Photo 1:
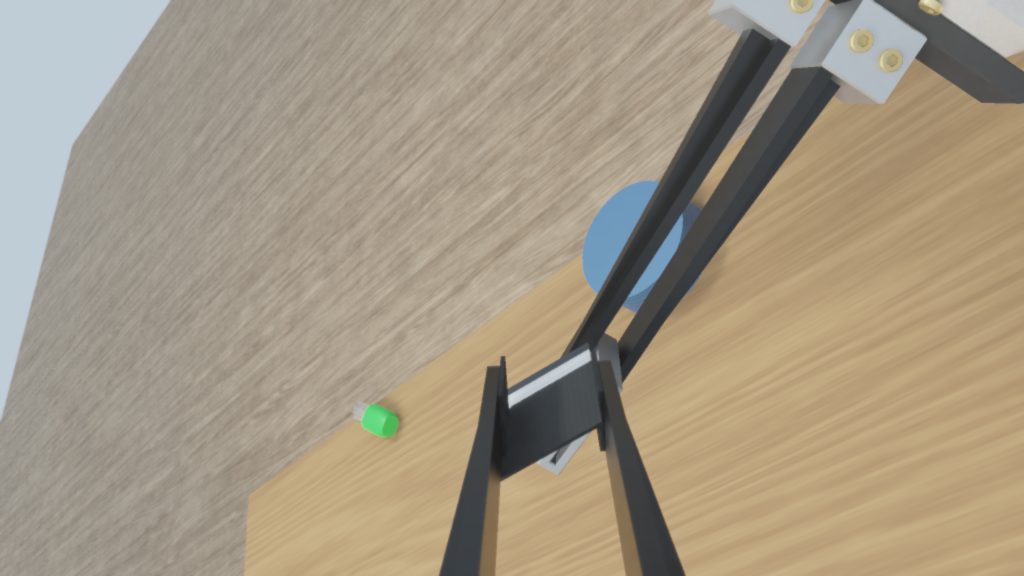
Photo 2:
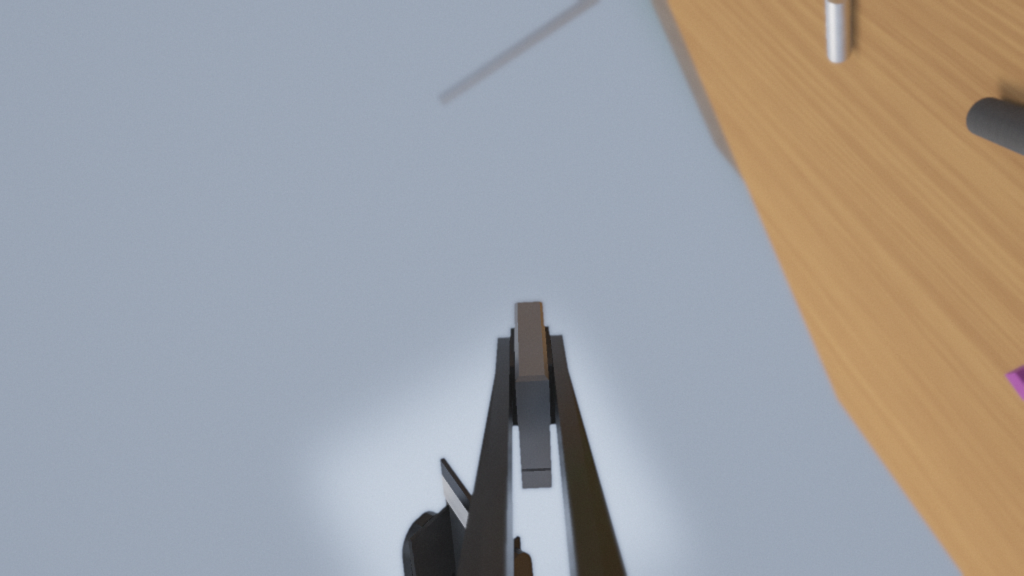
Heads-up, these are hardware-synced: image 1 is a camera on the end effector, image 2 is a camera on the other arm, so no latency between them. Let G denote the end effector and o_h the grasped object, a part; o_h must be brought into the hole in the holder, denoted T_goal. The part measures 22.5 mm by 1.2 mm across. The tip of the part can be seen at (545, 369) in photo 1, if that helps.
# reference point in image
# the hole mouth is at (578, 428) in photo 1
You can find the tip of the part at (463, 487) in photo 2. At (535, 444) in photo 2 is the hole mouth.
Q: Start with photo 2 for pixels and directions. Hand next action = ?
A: Swing the part's rear end 5 deg away from the viewer, pivoting on its tip. Twist it 26 deg anticlockwise, as seen from its rear end. Shift the part 15.5 mm to the right and 8.9 mm away from the viewer. Then push it straight in.
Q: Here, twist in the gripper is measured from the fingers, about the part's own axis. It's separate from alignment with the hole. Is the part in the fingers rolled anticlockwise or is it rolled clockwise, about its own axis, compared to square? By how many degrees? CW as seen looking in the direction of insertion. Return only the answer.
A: 29 deg anticlockwise
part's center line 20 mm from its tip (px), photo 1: (547, 410)
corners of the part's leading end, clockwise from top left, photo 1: (501, 392), (587, 342), (590, 346), (504, 396)
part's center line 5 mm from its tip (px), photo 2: (464, 506)
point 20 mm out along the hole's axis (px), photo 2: (538, 512)
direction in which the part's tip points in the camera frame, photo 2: [-0.05, -0.90, -0.43]
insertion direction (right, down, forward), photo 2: [-0.05, -0.86, -0.50]
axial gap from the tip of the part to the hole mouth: 2.1 mm
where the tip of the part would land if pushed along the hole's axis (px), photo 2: (462, 479)
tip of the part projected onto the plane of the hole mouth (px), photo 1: (545, 365)
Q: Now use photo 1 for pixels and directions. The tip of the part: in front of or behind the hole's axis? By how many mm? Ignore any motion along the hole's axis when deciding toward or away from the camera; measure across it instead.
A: 16.1 mm in front
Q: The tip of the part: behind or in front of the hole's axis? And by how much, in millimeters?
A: 16.1 mm in front
